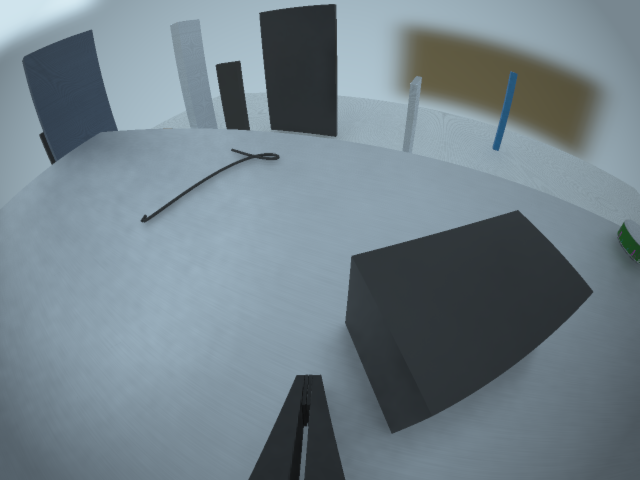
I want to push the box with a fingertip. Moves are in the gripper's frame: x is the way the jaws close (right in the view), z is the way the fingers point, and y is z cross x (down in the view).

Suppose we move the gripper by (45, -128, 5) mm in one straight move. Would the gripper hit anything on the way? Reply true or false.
true

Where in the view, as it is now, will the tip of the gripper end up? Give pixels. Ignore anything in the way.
(375, 173)

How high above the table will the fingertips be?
105 mm
